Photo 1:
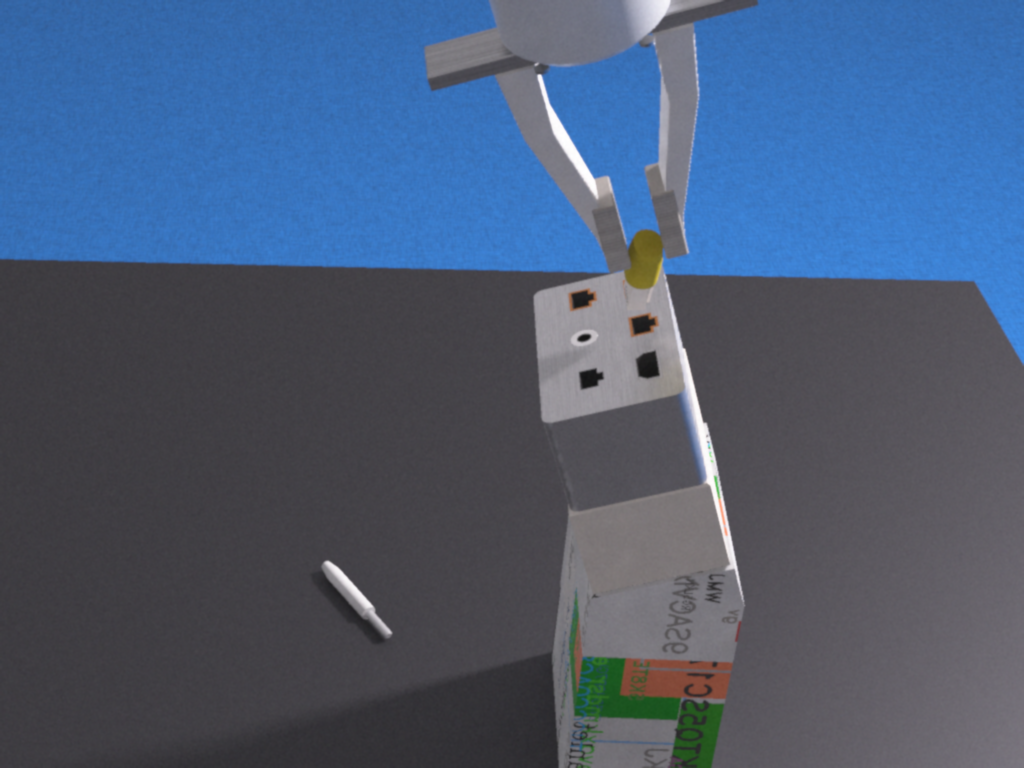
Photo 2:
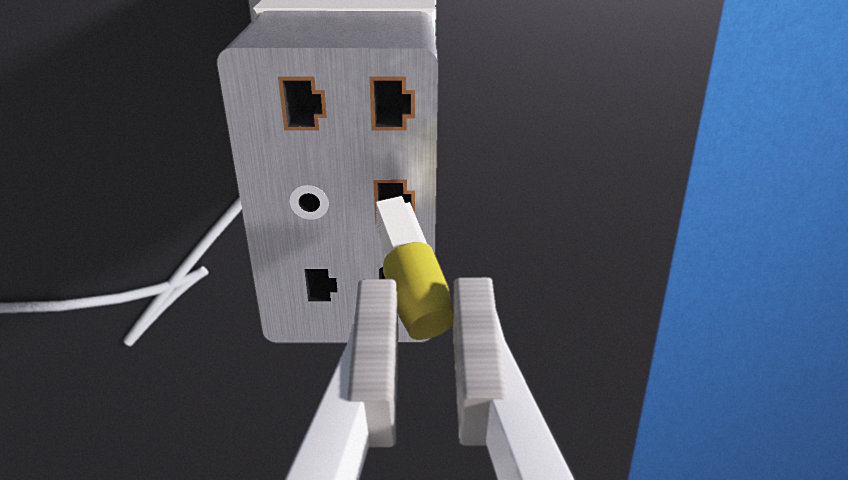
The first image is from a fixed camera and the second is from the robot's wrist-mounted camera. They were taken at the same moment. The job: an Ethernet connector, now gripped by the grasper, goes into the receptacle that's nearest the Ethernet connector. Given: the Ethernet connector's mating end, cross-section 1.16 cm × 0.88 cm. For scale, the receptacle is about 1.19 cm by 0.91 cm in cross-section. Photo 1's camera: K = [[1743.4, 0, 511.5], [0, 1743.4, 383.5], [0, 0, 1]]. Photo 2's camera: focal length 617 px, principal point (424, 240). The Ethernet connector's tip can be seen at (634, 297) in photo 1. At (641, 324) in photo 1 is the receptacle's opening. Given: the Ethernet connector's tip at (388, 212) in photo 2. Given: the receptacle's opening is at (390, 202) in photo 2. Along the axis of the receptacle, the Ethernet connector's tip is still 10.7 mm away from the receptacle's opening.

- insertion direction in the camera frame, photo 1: [0.25, 0.80, 0.55]
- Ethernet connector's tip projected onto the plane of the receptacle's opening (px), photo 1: (640, 320)
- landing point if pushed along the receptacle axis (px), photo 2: (390, 193)

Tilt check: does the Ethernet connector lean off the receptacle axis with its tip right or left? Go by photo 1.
left

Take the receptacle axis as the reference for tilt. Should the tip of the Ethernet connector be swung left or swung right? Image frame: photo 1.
It should be swung right.

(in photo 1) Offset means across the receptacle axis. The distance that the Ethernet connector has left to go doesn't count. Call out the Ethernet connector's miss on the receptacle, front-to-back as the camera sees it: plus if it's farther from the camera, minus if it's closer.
+2.8 mm

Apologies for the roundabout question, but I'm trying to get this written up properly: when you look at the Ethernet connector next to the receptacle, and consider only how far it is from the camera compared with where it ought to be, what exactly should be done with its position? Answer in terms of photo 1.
Move it closer to the camera
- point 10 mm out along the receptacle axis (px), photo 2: (389, 220)
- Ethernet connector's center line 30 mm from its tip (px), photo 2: (427, 311)
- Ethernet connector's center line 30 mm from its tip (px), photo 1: (646, 249)
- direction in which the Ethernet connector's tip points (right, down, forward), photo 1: [-0.10, 0.54, 0.83]
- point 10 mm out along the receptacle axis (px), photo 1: (635, 303)
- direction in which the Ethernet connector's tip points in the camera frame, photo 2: [-0.32, -0.78, 0.53]

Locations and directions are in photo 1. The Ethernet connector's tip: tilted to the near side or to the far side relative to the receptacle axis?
far side

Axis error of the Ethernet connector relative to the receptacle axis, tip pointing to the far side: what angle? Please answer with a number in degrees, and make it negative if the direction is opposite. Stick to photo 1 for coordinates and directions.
24.6
